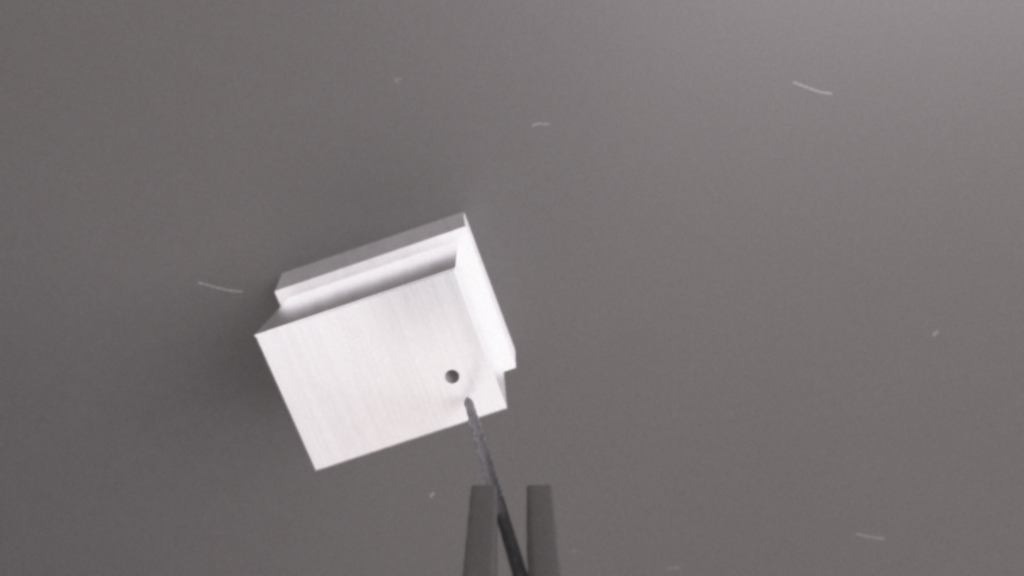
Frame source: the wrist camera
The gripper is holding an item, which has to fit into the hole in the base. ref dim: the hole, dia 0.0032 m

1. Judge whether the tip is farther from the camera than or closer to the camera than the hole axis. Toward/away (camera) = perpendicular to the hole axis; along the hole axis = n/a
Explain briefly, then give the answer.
Tip at (466, 396), hole at (452, 376)
Gap along the axis ≈ 0.2 mm
Pushed straight in, it lands at (466, 396)
Its miss has a component of 19.1 px farther from the camera
Scale that way ≈ 4.47 px/mm
Offset = 19.1 / 4.47 = 4.3 mm
Final answer: Farther

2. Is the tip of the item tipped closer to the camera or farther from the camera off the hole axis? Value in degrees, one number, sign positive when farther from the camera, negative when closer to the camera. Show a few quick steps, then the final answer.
If it were straight, the item would be seen about 23° from end-on
It's seen about 24° from end-on
Its rear end leans 24 - 23 = 1° farther from the camera, so its tip points closer to the camera
Final answer: -1

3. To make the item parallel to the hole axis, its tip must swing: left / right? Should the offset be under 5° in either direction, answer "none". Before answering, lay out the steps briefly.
Tip at (466, 396)
50 mm back along its center line: (507, 532)
If it were straight, that would be at (461, 530)
The difference has a component of 45.6 px right
At about 6.83 px/mm, that's 45.6 / 6.83 = 6.7 mm
Its rear end leans asin(6.7 / 50) = 8° that way, so its tip points left
Final answer: Right
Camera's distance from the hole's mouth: 15.9 cm
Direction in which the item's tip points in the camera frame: [-0.17, -0.26, 0.95]
